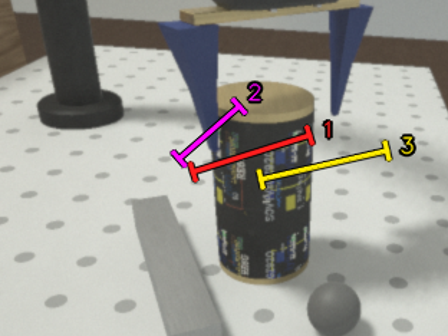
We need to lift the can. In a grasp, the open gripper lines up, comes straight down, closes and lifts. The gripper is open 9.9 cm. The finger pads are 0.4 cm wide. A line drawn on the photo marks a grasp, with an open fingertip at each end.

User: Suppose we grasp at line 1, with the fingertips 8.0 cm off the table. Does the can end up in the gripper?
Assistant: Yes.
